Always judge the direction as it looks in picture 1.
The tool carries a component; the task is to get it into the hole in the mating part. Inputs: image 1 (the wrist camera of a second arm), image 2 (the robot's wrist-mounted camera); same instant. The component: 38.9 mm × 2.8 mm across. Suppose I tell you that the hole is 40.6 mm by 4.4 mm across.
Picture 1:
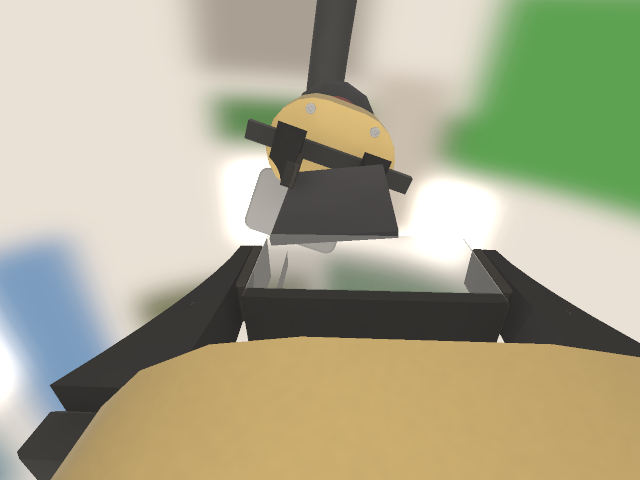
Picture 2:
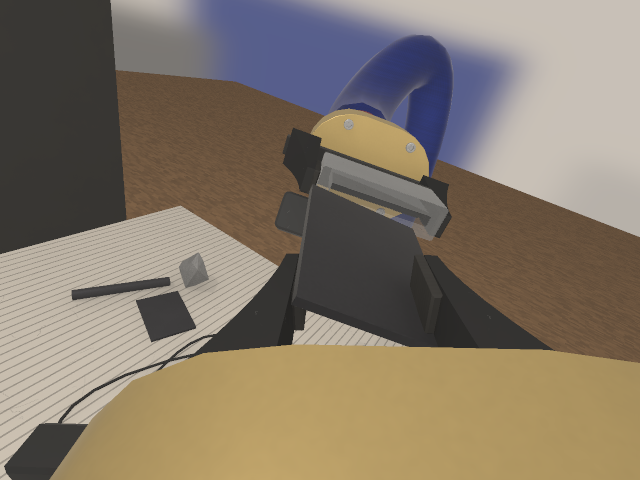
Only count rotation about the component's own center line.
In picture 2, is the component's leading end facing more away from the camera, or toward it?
Away
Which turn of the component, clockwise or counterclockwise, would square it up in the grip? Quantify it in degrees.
Clockwise, 25.5°
